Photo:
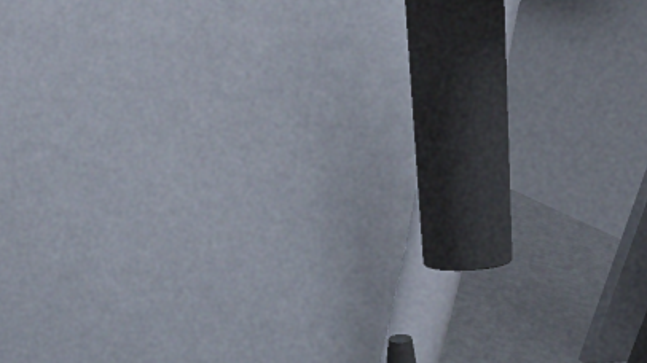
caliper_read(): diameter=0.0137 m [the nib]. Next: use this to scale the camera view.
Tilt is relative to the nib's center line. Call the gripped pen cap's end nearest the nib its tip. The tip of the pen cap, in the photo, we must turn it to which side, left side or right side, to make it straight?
left
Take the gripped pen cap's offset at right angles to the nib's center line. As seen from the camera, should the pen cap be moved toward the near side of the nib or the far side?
near
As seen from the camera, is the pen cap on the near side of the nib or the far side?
far
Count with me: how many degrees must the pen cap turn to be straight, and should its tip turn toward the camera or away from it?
6 degrees, away from the camera.
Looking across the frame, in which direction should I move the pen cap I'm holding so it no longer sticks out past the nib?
To the left.
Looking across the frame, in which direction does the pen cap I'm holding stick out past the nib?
To the right.
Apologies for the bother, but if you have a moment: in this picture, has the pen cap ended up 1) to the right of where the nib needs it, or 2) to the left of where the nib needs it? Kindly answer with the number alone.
1
